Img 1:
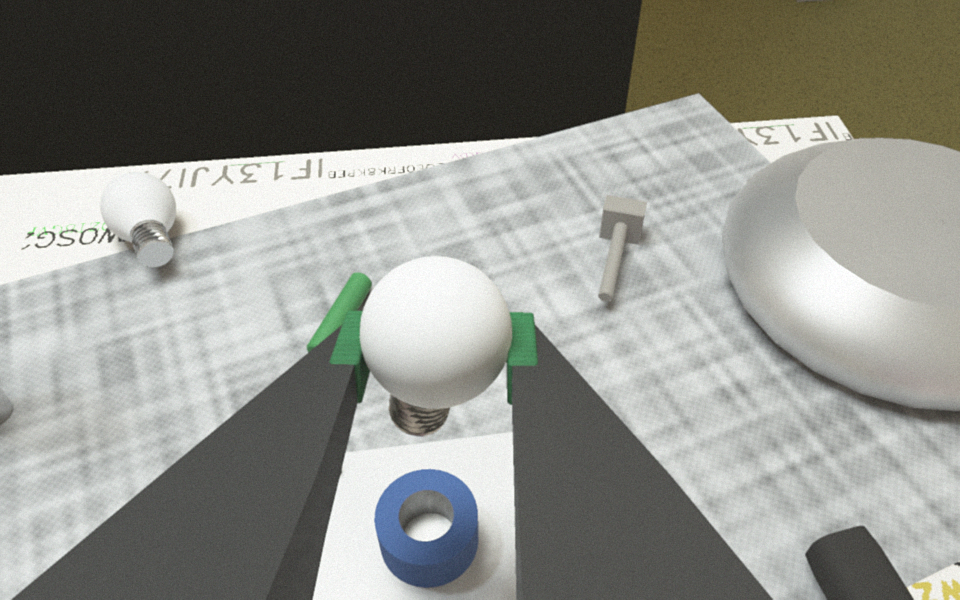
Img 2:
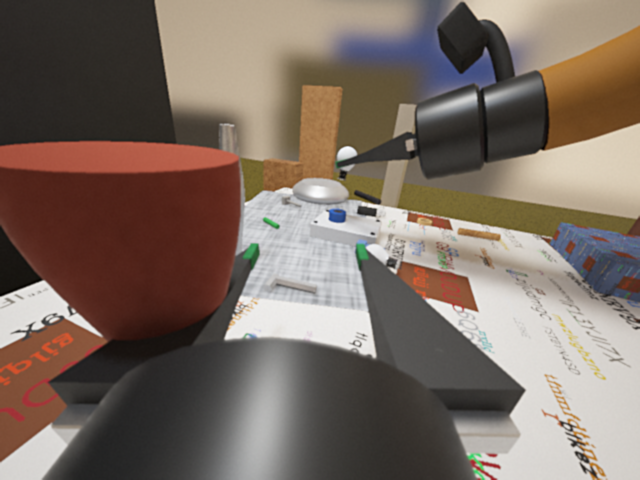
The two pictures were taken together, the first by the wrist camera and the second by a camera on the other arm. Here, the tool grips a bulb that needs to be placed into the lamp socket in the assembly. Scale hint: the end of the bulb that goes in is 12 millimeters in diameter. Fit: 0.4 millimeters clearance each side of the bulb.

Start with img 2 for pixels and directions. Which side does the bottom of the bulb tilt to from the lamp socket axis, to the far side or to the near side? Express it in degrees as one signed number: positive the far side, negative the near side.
-8
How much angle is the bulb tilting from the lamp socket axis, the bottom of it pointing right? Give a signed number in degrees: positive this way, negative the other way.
-8
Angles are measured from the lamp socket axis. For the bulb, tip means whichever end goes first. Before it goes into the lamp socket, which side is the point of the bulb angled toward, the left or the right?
It's angled toward the left.
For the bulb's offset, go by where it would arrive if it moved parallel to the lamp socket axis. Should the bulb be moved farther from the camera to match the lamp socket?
No
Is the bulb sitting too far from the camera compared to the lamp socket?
Yes
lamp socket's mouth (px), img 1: [426, 514]
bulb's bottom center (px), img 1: [418, 410]
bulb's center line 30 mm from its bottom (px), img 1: [438, 322]
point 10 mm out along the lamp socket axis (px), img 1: [423, 494]
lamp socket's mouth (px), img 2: [337, 211]
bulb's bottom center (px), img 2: [341, 179]
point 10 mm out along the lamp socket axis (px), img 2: [338, 204]
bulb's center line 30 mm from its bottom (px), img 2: [347, 155]
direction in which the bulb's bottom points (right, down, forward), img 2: [-0.23, 0.93, 0.30]
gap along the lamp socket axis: 4.27 cm
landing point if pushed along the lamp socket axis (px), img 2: [337, 211]
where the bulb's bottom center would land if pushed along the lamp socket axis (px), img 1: [430, 513]
